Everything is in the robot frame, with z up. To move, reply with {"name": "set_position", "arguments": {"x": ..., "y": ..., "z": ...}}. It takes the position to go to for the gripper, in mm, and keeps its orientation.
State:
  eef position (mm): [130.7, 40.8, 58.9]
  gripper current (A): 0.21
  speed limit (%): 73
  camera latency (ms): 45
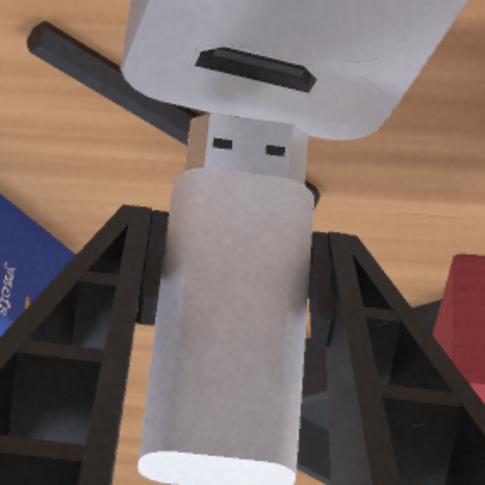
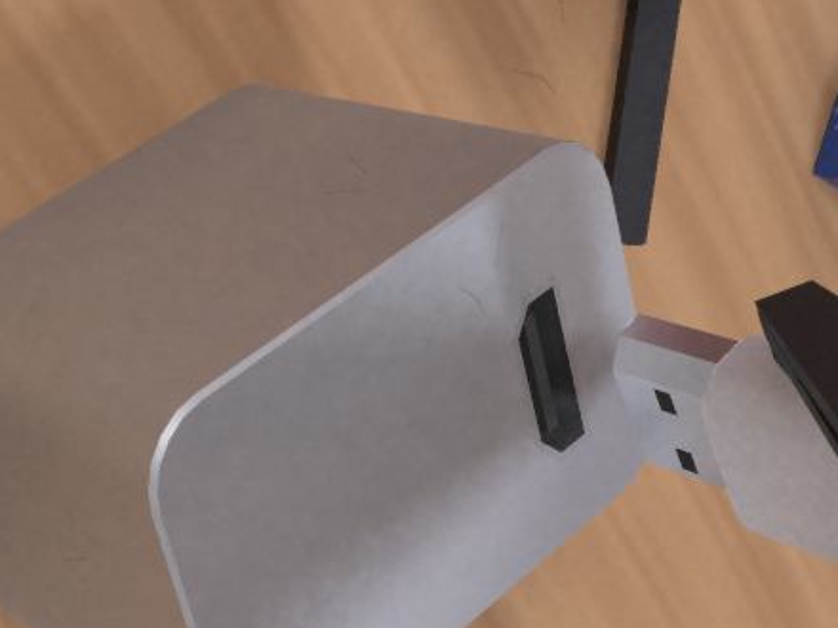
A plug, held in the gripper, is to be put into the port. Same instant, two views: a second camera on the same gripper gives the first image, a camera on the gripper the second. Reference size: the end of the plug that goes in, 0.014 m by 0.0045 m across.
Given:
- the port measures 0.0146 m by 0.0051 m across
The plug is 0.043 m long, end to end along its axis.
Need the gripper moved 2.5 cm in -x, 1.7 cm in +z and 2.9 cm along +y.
{"name": "set_position", "arguments": {"x": 105.7, "y": 69.8, "z": 75.9}}
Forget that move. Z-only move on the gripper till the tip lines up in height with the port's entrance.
{"name": "set_position", "arguments": {"x": 130.7, "y": 40.8, "z": 50.9}}
